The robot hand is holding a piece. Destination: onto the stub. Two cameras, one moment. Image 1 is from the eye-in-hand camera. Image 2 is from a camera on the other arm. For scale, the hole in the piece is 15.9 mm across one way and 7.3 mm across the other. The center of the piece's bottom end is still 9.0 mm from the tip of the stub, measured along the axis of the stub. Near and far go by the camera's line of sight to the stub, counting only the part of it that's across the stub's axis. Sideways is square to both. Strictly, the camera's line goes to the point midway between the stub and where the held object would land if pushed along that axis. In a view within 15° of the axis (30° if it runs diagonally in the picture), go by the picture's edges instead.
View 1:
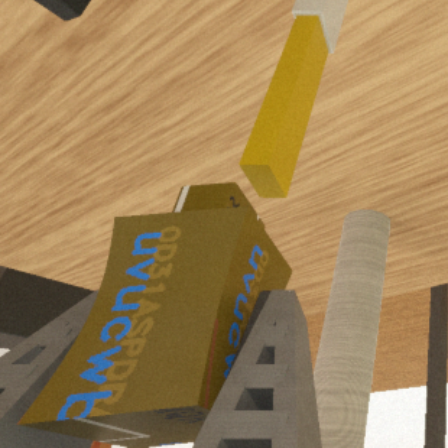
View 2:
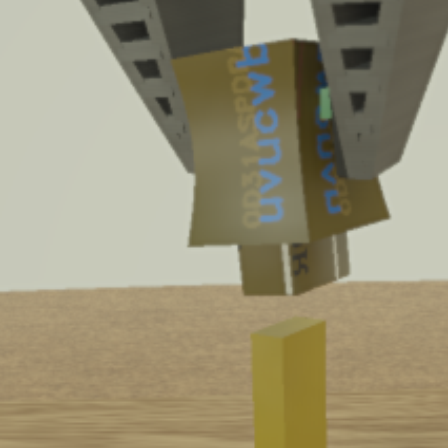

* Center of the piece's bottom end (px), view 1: (226, 207)
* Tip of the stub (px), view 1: (263, 182)
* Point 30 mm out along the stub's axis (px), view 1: (221, 309)
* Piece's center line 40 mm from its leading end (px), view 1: (164, 418)
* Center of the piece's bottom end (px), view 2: (298, 285)
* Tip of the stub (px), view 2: (289, 326)
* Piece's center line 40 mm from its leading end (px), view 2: (279, 61)
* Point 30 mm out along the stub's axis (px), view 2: (288, 166)
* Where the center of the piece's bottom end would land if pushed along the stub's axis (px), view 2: (299, 333)
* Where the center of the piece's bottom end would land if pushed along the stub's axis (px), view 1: (239, 173)

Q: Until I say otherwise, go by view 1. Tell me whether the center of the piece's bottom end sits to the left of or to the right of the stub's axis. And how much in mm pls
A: Left, 6 mm

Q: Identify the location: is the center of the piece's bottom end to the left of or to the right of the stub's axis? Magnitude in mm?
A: Left, 6 mm

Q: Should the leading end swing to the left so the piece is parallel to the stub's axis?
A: No

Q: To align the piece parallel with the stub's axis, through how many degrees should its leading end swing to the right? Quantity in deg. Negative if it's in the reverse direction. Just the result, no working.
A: 4

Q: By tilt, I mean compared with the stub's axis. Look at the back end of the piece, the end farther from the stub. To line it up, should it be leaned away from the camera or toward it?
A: Away

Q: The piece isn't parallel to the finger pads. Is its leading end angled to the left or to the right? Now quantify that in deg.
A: Left, 5°

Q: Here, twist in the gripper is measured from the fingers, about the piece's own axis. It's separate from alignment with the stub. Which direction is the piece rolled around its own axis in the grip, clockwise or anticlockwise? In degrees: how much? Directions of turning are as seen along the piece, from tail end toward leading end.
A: 0°

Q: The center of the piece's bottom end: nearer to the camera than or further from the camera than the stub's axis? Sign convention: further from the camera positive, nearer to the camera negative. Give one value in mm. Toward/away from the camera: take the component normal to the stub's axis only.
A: -1

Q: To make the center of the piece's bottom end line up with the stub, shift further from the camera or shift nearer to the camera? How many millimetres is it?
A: Further, 1 mm
